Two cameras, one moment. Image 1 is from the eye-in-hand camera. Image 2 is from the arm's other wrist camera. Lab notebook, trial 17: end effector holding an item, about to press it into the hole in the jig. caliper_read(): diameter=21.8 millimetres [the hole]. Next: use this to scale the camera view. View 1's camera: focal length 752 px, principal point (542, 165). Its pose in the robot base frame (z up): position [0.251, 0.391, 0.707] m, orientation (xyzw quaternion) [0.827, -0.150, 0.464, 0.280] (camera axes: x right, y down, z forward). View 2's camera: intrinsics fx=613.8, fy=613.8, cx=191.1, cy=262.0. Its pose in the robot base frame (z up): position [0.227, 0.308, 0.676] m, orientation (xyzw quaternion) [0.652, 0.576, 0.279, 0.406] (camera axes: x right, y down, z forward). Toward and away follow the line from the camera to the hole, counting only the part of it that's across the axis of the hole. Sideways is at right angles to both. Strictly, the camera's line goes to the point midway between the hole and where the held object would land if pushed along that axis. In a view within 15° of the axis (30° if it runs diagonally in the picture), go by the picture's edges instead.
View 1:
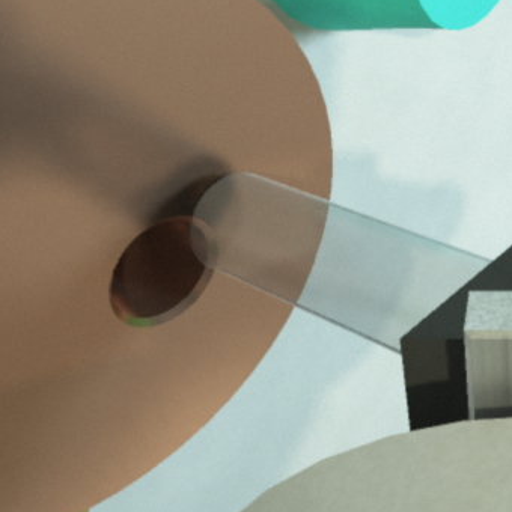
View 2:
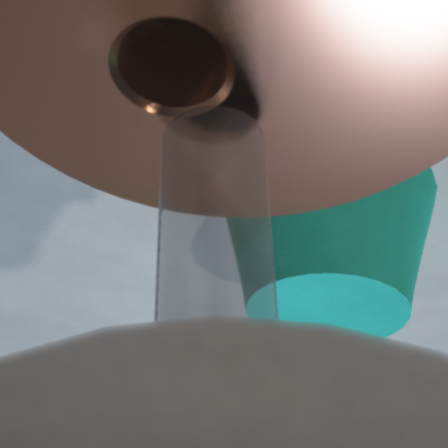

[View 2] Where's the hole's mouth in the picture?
(171, 71)
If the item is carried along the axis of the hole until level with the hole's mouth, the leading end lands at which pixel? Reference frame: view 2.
(215, 120)
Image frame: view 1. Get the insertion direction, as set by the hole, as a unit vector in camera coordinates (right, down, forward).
[-0.85, -0.32, 0.41]
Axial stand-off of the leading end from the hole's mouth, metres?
0.0055 m
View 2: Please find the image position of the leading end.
(212, 140)
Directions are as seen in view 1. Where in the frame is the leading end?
(231, 219)
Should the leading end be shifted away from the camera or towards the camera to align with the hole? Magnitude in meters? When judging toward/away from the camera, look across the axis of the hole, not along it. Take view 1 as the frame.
towards, 0.0011 m
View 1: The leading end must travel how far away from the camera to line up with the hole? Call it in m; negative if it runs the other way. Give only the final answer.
-0.0011
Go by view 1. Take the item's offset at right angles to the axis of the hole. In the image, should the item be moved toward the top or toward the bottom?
Bottom
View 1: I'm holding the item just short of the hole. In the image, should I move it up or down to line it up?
down
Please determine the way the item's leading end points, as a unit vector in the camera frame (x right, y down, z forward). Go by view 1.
[-0.85, -0.24, 0.46]
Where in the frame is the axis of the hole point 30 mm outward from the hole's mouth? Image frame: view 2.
(149, 194)
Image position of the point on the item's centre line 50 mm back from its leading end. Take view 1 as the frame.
(416, 295)
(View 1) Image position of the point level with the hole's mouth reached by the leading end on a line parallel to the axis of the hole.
(214, 210)
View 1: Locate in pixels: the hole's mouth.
(167, 271)
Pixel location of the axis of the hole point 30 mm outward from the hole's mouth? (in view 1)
(269, 332)
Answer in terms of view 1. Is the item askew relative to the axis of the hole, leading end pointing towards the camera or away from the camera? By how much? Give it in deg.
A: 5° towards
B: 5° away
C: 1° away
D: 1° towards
B
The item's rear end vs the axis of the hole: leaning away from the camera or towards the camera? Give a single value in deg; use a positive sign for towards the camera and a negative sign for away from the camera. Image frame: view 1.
5
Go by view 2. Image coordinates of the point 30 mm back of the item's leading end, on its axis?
(215, 265)
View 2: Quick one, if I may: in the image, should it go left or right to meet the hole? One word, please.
left
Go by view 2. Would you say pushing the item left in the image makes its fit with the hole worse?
No
